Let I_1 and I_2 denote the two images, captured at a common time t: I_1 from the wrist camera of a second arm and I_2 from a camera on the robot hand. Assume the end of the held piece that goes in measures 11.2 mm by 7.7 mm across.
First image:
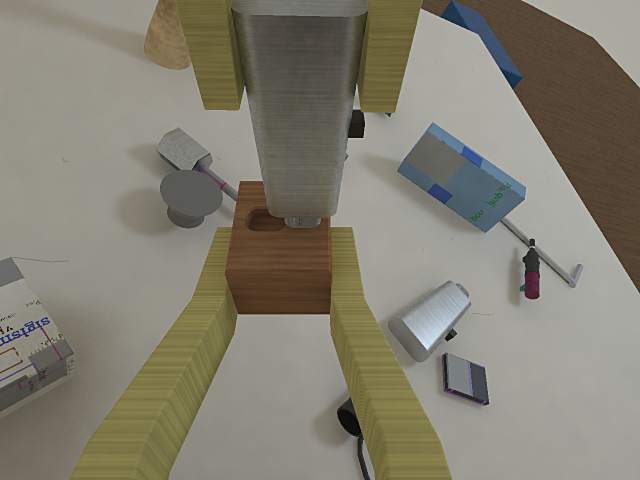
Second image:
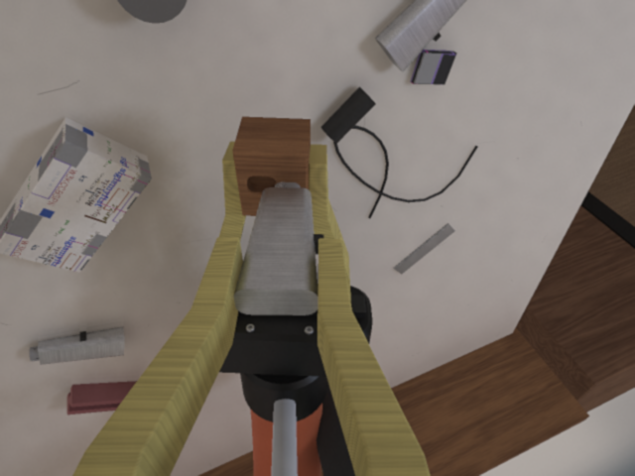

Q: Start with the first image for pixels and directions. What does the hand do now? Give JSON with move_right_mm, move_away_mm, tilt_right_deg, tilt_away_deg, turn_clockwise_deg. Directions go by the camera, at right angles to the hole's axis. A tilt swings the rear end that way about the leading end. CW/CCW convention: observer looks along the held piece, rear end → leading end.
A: {"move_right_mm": -11.0, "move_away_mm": 2.4, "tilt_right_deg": -2, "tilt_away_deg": -5, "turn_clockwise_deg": 1}
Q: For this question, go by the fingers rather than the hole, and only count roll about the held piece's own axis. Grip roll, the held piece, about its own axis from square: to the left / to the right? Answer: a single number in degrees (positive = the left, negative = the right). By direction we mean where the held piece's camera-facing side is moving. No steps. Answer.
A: 0
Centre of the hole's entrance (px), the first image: [266, 218]
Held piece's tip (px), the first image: [302, 219]
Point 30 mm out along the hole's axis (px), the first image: [254, 143]
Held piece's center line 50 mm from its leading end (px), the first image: [300, 59]
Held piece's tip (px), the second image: [287, 189]
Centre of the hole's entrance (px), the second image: [261, 185]
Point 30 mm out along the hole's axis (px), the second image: [251, 236]
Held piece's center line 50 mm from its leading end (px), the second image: [278, 276]
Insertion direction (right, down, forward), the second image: [0.03, -0.73, 0.68]
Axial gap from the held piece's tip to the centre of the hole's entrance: 0.9 mm
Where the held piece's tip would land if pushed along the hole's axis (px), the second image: [287, 187]
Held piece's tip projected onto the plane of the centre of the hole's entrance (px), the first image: [302, 220]
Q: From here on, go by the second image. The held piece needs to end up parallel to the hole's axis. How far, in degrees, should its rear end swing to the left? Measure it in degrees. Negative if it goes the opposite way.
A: 1
